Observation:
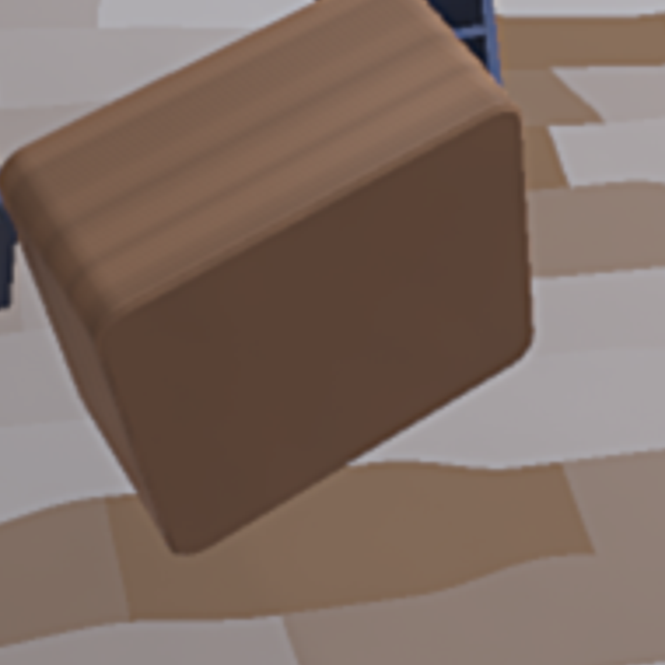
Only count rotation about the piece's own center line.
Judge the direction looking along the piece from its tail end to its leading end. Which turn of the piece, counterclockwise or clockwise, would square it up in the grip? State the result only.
counterclockwise
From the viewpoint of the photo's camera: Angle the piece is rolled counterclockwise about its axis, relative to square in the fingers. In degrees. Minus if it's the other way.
18
